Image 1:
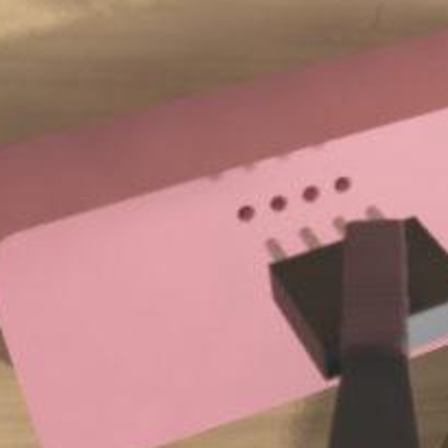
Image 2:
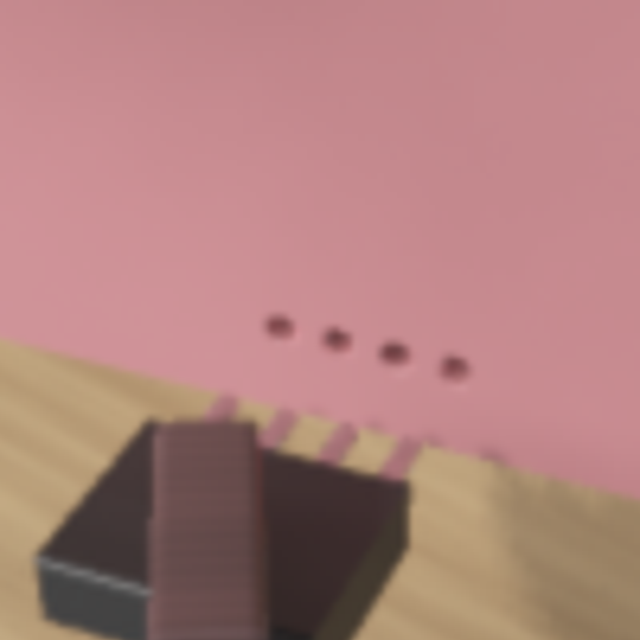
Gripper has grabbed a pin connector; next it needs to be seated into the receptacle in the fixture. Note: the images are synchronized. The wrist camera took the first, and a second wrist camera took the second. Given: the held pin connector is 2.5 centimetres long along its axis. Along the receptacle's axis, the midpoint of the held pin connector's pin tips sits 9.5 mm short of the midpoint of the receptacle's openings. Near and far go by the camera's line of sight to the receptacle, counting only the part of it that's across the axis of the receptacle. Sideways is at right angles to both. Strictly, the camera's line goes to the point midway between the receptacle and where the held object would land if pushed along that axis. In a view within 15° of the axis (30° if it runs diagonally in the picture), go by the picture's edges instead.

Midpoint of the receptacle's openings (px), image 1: [294, 199]
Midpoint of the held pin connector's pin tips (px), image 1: [321, 227]
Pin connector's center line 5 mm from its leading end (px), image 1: [336, 246]
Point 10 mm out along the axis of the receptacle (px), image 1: [321, 235]
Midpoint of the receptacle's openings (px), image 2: [366, 350]
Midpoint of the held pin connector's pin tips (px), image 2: [317, 424]
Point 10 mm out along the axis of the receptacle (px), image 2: [318, 419]
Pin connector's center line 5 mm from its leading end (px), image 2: [291, 461]
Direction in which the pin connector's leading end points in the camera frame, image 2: [0.45, -0.55, 0.71]
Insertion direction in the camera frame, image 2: [0.45, -0.55, 0.71]
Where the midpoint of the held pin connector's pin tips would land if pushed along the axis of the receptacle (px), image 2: [363, 359]
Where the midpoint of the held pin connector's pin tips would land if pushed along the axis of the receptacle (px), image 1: [295, 193]

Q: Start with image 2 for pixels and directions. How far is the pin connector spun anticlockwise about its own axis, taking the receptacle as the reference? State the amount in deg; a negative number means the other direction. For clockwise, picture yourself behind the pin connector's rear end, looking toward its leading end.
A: 1

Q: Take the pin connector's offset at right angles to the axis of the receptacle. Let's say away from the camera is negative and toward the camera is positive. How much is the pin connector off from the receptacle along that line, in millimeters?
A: -1.0 mm

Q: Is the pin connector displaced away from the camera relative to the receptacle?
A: Yes
